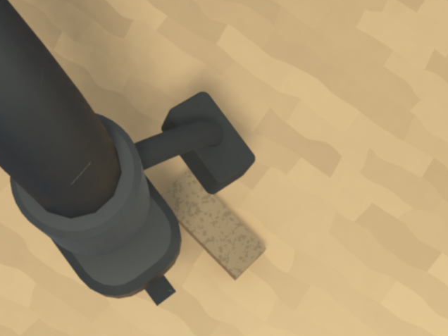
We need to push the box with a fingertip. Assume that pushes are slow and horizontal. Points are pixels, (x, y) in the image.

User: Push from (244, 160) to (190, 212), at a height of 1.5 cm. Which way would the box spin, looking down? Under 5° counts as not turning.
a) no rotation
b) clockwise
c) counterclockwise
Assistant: c
